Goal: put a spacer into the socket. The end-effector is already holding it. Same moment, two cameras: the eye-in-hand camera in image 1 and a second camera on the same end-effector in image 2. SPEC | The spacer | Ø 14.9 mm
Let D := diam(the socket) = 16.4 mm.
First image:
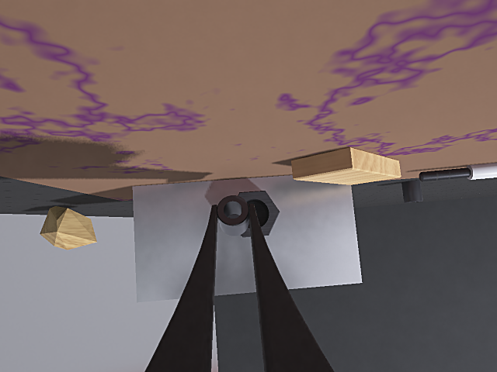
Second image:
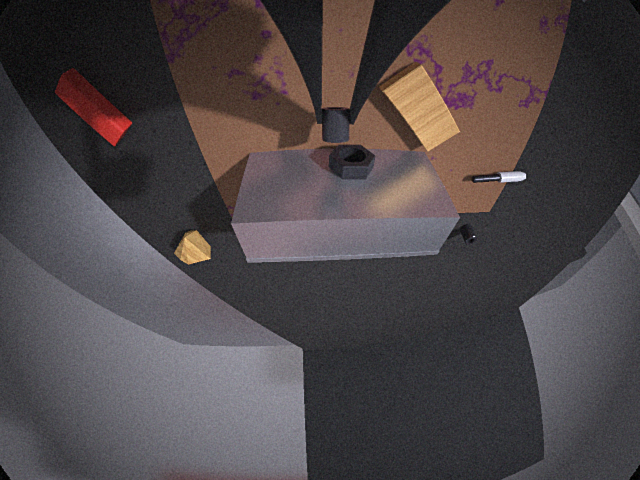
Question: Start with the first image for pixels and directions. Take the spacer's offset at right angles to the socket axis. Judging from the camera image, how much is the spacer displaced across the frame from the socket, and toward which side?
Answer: 10.8 mm toward the left
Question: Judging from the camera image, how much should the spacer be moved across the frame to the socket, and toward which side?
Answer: 10.8 mm toward the right
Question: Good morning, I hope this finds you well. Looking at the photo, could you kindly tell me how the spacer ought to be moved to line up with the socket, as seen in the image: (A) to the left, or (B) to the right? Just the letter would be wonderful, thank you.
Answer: B
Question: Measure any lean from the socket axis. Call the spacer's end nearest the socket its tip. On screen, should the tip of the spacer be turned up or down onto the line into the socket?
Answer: up
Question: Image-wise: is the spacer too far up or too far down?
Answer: Too far down
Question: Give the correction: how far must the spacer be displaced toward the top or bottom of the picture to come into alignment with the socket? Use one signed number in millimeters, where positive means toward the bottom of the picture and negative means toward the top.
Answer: -4.7 mm
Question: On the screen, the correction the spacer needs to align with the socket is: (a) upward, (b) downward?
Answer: (a) upward
